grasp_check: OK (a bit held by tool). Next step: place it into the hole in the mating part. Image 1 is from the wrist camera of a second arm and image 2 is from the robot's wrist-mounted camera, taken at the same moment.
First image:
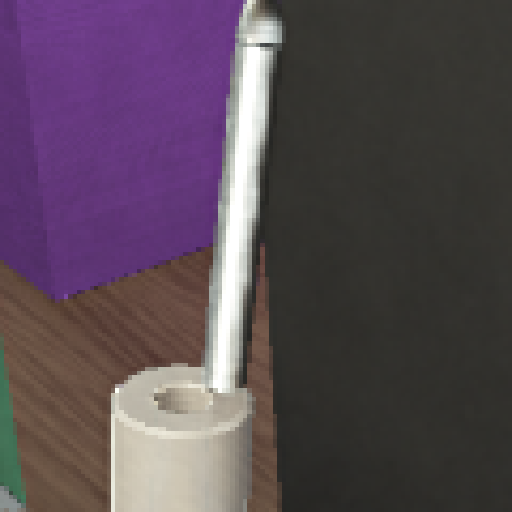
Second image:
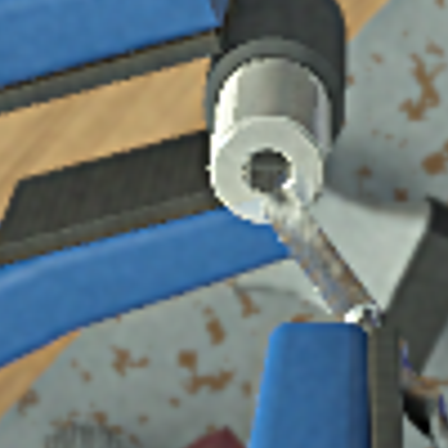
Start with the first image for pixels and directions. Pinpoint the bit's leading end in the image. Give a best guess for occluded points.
[222, 389]
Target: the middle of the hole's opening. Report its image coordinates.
[182, 397]
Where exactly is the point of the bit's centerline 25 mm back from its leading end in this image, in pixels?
[261, 21]
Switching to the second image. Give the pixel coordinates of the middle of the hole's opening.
[268, 172]
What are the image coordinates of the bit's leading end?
[279, 203]
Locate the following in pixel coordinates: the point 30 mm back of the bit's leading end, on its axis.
[393, 361]
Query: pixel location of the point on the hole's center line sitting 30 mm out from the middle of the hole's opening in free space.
[253, 336]
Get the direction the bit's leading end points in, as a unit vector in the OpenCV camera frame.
[-0.29, -0.41, 0.86]
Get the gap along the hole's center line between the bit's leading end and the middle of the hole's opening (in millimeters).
0.5 mm
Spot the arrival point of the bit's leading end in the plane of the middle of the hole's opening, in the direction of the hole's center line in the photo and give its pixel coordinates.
[279, 201]
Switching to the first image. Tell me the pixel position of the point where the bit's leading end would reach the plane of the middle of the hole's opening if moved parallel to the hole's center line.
[222, 396]
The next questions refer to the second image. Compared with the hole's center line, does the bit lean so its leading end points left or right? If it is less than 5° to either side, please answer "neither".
left
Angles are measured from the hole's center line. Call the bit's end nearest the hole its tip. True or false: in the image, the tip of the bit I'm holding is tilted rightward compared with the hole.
False
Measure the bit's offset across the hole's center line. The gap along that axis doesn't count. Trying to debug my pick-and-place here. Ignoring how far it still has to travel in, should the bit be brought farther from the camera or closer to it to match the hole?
Closer
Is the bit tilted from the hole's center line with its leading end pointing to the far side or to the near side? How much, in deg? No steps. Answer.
far side, 2°
